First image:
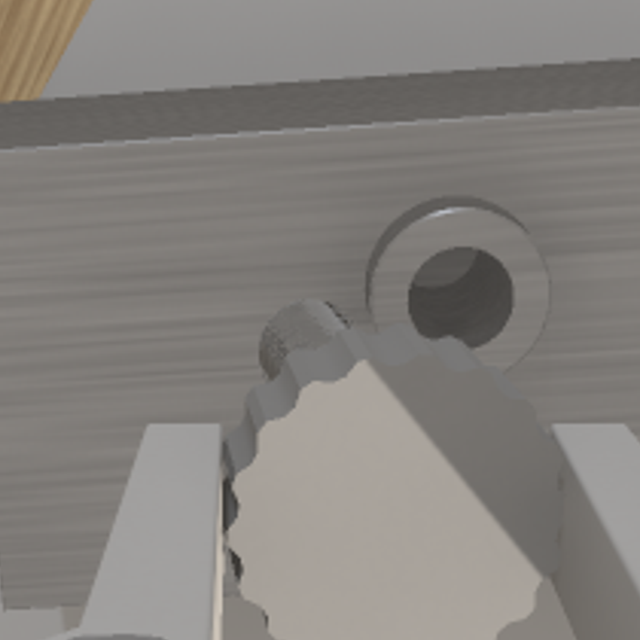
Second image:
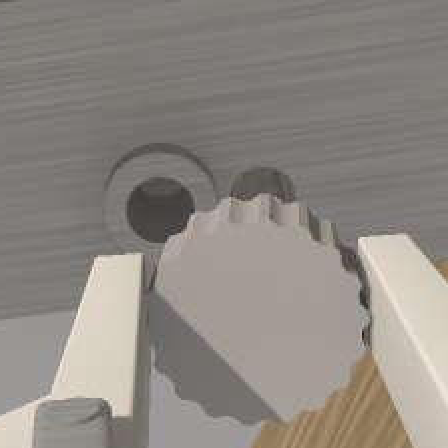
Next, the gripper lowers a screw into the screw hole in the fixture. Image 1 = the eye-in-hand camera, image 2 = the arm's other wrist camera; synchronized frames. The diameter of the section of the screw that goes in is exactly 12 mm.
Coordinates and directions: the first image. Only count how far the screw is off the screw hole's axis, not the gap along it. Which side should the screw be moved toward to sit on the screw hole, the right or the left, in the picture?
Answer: right

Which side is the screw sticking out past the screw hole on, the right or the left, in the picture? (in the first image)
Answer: left

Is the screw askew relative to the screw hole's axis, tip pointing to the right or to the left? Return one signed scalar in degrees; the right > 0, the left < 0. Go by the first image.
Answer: -6
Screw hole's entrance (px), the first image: (460, 299)
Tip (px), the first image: (308, 348)
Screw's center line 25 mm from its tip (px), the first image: (341, 411)
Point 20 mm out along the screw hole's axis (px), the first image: (482, 344)
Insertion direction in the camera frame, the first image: [0.00, -0.36, 0.93]
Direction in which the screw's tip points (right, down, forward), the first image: [-0.10, -0.35, 0.93]
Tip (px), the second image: (263, 198)
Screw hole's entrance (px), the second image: (160, 210)
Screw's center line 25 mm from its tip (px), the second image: (260, 245)
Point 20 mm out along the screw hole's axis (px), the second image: (160, 244)
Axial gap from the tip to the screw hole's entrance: 9 mm
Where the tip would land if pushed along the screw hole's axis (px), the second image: (259, 185)
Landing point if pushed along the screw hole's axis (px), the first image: (305, 327)
